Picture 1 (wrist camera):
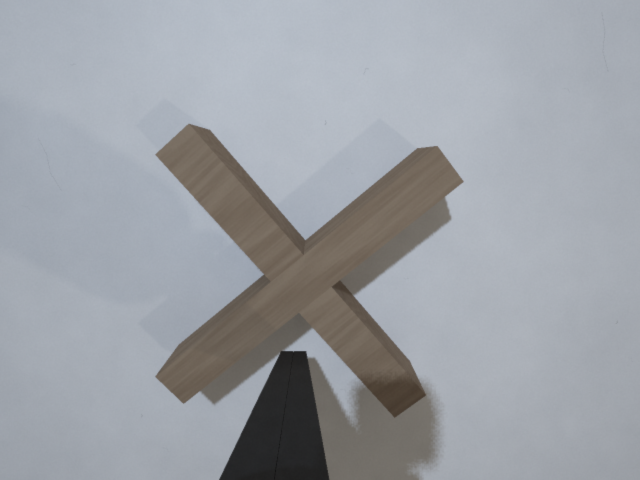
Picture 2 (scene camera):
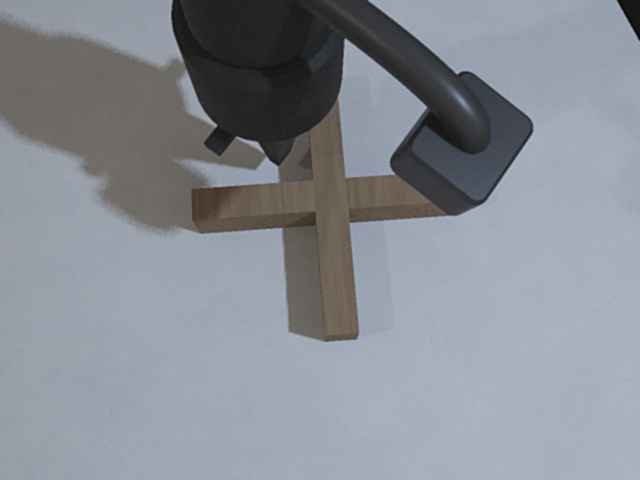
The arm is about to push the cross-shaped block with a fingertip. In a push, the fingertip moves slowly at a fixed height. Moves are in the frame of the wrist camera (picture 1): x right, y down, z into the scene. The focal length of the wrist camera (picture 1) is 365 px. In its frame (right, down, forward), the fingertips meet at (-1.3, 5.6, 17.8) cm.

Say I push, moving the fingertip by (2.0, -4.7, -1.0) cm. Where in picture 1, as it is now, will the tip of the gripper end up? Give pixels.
(336, 260)

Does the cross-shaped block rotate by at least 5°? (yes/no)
yes

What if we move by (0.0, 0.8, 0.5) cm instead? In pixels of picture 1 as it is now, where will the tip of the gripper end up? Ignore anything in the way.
(294, 368)
